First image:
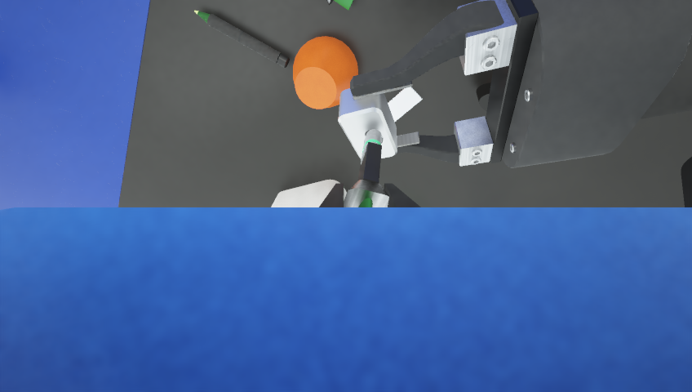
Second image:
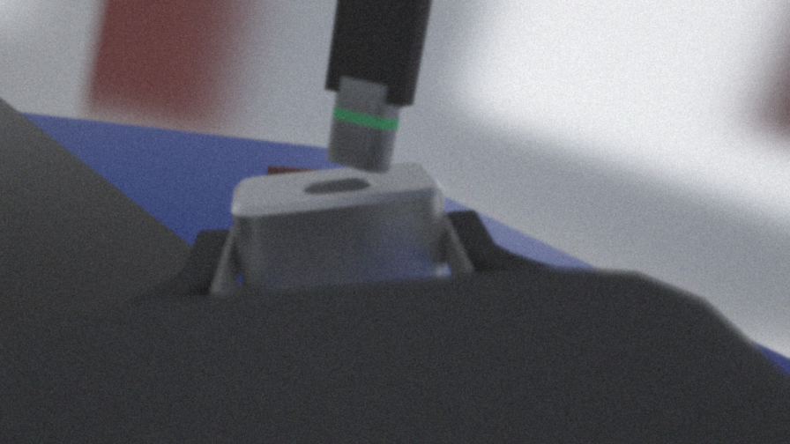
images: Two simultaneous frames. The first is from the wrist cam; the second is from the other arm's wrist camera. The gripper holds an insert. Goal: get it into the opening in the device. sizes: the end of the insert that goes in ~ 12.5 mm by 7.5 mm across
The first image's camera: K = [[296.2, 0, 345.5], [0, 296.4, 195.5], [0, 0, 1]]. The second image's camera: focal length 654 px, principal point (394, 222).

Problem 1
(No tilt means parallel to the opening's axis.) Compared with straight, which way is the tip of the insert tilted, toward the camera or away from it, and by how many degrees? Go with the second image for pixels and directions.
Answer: Toward the camera, 1.6°
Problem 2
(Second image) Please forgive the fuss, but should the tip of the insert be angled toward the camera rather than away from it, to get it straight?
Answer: No
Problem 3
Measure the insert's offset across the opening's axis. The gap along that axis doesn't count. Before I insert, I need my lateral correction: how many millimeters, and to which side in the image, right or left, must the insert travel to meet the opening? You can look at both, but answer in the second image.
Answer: 4.1 mm, left
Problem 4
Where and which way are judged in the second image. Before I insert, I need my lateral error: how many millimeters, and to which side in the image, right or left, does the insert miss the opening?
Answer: 4.1 mm, right
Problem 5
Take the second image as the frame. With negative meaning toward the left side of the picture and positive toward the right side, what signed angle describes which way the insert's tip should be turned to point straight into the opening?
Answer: +12.9°
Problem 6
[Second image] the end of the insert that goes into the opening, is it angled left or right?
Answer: left
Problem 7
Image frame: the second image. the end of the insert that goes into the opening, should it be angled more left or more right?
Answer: right
